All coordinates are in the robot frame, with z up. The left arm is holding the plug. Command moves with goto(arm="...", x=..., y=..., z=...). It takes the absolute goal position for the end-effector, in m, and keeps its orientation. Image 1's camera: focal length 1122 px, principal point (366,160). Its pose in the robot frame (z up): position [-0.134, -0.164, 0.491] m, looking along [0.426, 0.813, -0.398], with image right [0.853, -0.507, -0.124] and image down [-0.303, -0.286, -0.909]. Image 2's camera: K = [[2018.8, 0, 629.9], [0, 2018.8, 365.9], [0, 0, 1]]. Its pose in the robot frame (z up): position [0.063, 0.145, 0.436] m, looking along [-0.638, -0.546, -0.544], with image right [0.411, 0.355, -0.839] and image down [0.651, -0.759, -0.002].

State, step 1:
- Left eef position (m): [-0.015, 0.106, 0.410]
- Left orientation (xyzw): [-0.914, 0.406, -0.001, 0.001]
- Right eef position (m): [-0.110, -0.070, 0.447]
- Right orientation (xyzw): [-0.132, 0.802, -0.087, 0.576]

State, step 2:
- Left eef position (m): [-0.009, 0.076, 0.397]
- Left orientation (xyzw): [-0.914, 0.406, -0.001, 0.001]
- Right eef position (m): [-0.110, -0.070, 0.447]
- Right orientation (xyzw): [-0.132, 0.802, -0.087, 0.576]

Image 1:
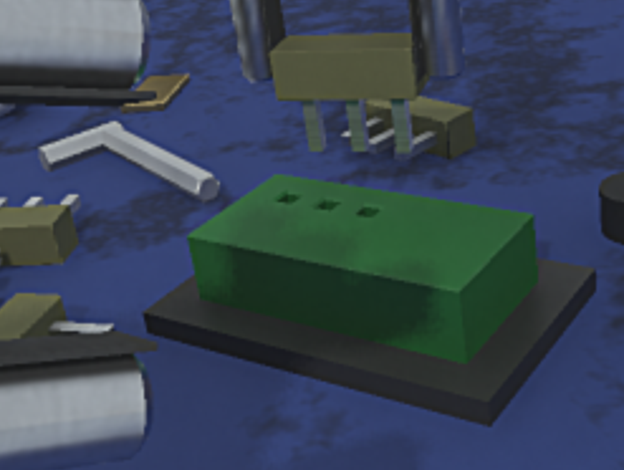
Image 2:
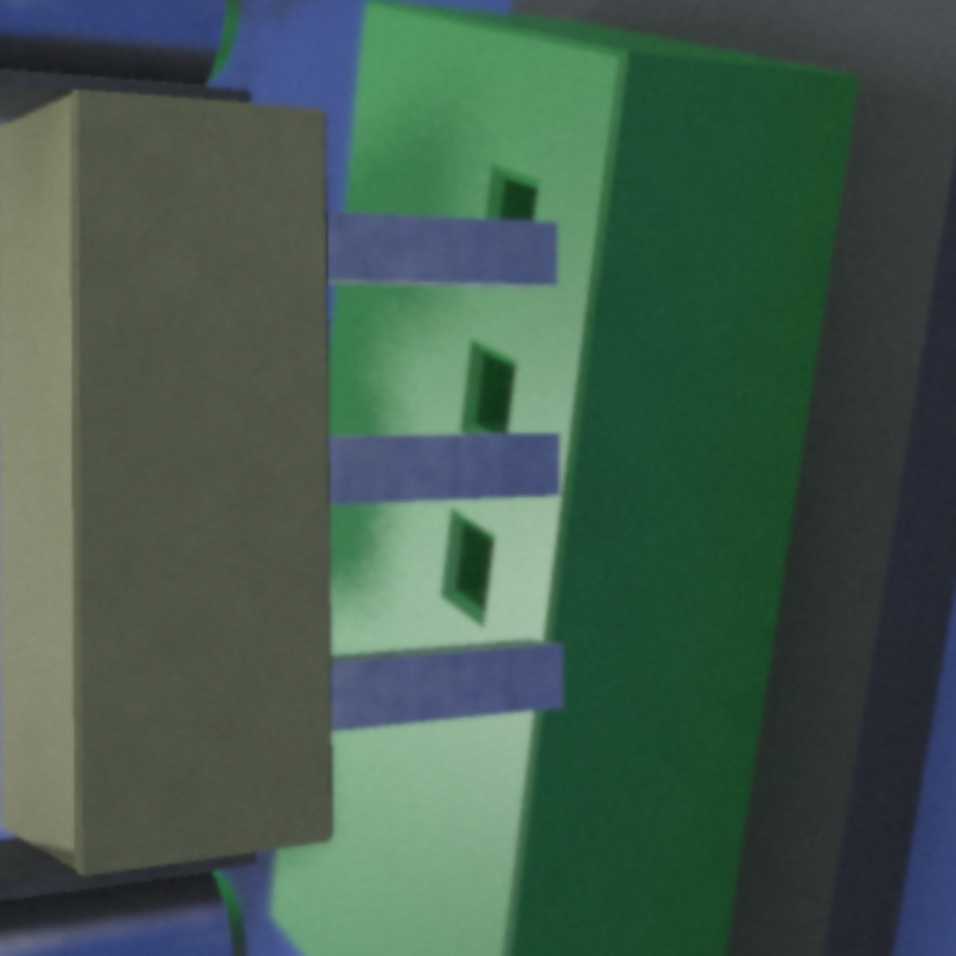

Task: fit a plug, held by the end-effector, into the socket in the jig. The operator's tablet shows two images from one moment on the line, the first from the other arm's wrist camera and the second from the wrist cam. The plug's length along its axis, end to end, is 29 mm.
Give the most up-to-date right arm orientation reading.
[-0.132, 0.802, -0.087, 0.576]
